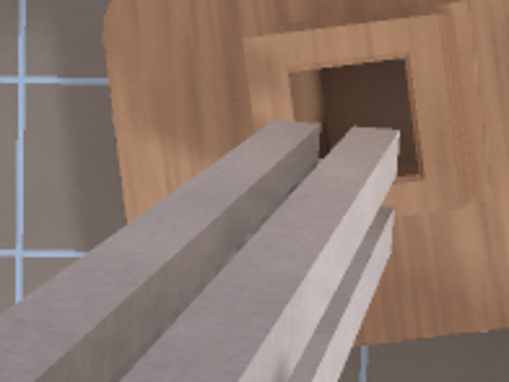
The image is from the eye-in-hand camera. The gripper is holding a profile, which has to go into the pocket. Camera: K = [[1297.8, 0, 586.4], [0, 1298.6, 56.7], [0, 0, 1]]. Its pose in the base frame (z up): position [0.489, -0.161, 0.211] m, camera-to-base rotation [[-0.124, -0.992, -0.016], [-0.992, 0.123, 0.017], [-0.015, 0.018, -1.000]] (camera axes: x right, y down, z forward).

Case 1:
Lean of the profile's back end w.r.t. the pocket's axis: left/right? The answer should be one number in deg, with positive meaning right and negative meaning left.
4
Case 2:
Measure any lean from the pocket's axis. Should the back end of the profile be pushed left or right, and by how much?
Left, 4°
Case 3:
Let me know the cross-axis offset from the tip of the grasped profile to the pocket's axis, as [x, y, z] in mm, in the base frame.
[6.4, 0.3, 0.0]
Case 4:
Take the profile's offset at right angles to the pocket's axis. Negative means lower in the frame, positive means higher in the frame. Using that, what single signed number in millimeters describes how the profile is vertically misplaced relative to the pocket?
-6 mm
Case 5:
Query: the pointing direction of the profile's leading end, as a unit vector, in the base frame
[0.07, 0.06, -1.00]
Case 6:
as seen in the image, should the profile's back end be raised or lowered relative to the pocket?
it should be raised.
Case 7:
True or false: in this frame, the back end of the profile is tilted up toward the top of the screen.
False
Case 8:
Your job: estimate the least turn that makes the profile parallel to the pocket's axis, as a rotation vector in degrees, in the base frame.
[-3, 4, 0]
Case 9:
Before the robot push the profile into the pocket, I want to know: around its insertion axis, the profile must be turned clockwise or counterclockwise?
Counterclockwise
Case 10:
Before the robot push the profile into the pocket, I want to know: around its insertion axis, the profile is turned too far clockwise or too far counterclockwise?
Too far clockwise
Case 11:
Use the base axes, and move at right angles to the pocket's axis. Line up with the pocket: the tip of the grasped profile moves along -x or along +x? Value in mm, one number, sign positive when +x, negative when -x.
6
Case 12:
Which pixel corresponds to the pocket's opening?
[352, 123]
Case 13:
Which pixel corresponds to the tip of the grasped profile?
[332, 186]
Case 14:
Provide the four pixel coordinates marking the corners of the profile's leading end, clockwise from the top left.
[273, 120], [399, 129], [390, 252], [265, 243]
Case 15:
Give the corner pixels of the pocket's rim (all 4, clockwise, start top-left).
[286, 72], [403, 57], [418, 174], [301, 189]
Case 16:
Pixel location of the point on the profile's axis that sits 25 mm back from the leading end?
[297, 232]
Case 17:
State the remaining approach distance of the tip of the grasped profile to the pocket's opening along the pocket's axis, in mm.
Unclear from nearly end-on: probably 4 to 23 mm. A look from the side would help.
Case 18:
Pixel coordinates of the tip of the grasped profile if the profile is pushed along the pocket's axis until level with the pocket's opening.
[360, 171]
